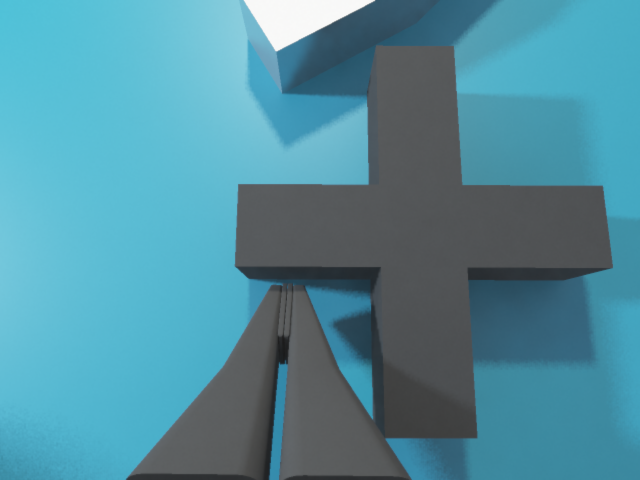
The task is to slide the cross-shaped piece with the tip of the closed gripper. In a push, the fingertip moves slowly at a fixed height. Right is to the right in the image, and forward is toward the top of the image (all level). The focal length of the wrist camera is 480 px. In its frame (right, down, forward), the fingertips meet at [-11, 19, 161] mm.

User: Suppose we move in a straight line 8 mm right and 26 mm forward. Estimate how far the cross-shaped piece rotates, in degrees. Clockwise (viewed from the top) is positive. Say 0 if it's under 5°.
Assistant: 17

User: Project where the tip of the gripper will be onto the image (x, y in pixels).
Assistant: [313, 223]

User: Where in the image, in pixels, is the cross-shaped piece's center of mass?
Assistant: [412, 235]

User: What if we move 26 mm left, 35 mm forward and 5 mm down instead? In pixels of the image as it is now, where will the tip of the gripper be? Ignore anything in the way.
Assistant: [219, 202]

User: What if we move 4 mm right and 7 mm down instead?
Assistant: [300, 299]

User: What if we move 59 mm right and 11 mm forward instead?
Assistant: [461, 266]
